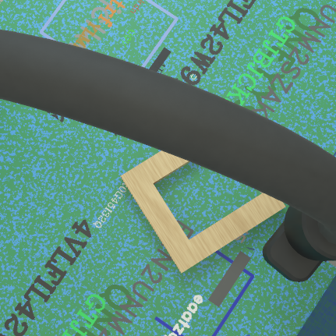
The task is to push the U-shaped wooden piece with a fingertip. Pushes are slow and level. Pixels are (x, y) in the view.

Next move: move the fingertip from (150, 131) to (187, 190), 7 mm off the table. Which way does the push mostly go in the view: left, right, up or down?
down

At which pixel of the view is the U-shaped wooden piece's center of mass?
(193, 197)

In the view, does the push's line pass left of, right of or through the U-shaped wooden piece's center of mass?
Through it

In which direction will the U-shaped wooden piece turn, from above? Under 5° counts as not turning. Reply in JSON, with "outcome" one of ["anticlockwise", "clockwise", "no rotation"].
{"outcome": "no rotation"}
